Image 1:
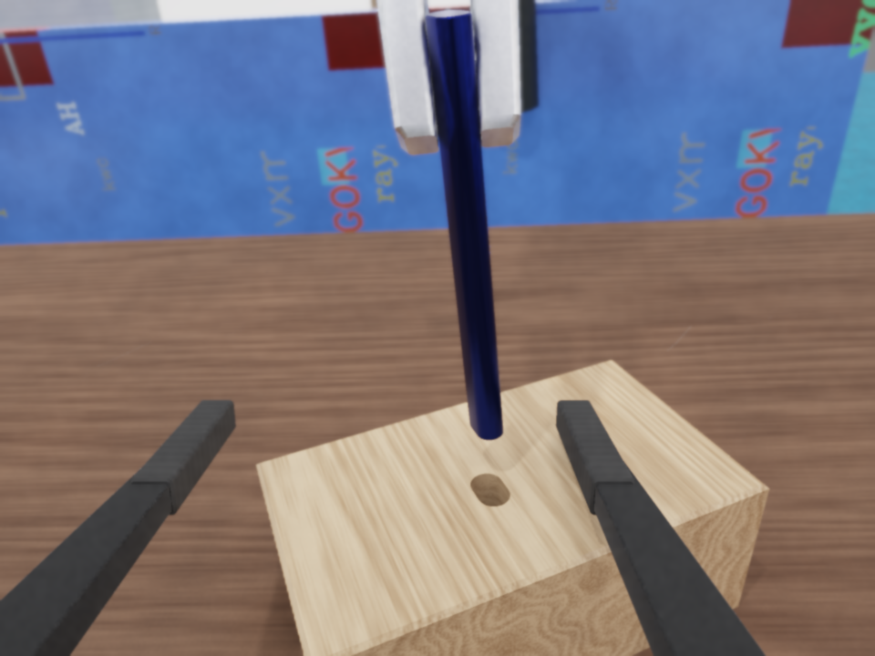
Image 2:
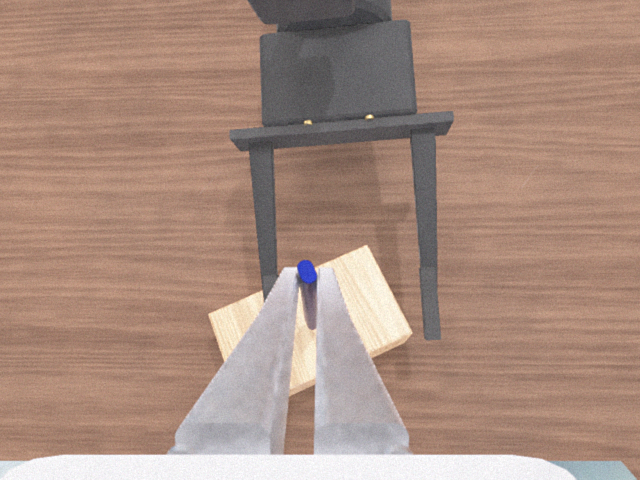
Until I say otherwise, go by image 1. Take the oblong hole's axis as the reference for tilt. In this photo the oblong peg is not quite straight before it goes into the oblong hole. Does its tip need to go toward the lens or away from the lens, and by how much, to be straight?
Toward the lens, 2°
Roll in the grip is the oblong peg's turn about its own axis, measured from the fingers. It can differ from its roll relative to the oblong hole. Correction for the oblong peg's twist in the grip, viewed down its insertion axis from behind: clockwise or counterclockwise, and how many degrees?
Clockwise 24°
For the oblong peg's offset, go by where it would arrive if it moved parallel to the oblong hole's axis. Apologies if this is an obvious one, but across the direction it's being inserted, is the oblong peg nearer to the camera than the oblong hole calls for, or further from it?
further
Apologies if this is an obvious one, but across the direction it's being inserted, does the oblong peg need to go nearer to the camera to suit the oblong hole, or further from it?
nearer
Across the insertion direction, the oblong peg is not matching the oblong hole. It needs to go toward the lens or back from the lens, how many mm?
Toward the lens, 7 mm.
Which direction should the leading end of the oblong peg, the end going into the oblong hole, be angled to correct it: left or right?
left
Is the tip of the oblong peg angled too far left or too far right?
Too far right
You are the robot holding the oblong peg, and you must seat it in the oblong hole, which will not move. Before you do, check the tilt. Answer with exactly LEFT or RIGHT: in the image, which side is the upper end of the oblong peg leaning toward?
LEFT
